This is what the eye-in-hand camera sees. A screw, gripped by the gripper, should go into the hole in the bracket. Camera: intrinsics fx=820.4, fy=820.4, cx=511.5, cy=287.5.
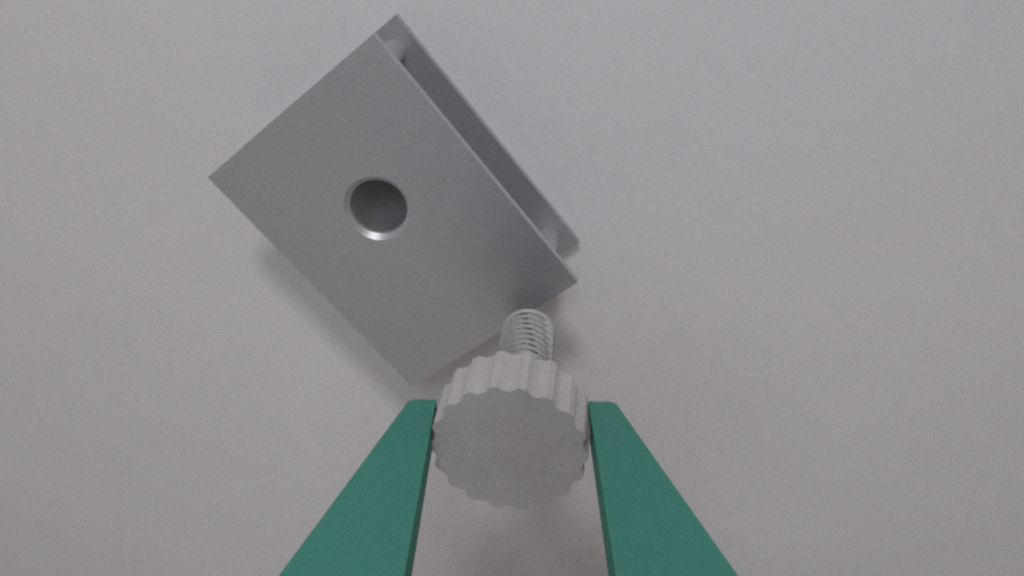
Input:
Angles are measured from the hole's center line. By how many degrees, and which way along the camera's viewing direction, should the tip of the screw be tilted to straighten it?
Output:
2° away from the camera

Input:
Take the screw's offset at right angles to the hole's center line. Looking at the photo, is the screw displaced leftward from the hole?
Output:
No

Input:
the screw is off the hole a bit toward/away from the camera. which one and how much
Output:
away, 14.0 mm

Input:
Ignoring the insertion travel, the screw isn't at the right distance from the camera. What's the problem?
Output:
It's too far from the camera.

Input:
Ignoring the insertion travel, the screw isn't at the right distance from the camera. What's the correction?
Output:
Bring it closer to the camera.
